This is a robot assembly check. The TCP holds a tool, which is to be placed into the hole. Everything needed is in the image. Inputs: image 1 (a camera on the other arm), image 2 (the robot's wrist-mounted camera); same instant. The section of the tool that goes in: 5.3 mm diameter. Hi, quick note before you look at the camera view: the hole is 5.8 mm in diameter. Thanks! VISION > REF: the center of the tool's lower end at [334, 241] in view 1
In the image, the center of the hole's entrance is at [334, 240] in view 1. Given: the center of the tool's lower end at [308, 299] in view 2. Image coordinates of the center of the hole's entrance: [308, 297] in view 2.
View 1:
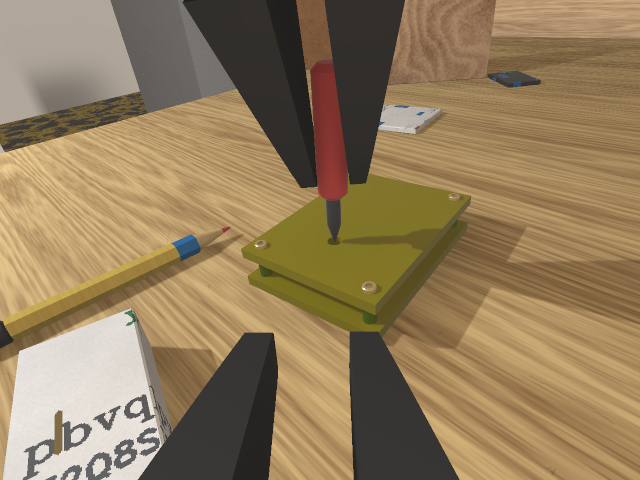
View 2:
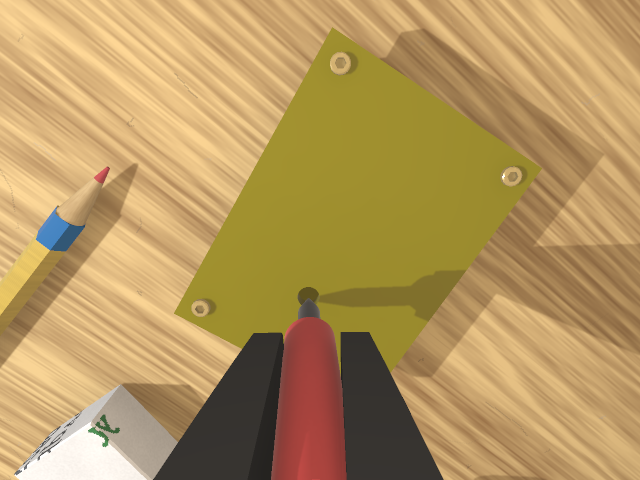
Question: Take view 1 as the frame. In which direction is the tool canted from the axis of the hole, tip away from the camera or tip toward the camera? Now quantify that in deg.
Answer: 0 degrees
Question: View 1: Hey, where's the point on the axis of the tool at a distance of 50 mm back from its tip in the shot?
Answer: [329, 107]
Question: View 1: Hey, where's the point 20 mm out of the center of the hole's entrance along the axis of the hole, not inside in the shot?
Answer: [330, 194]
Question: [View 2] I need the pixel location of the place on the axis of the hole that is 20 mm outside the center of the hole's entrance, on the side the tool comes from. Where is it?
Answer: [306, 334]
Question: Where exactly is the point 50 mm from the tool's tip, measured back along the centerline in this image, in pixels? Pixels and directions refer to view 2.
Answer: [312, 443]
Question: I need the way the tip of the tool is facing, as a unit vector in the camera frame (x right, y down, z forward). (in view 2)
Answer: [-0.04, -0.26, 0.96]
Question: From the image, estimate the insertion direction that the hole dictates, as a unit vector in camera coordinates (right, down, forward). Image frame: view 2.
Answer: [0.00, -0.26, 0.96]
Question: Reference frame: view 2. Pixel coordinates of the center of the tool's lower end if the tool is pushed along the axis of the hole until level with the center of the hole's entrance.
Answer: [308, 299]
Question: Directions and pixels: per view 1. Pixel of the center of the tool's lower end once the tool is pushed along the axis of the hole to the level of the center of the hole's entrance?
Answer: [334, 241]
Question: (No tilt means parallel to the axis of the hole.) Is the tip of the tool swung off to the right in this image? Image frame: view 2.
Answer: No.
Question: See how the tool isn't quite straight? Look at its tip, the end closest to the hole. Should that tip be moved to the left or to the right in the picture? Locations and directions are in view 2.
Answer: Right
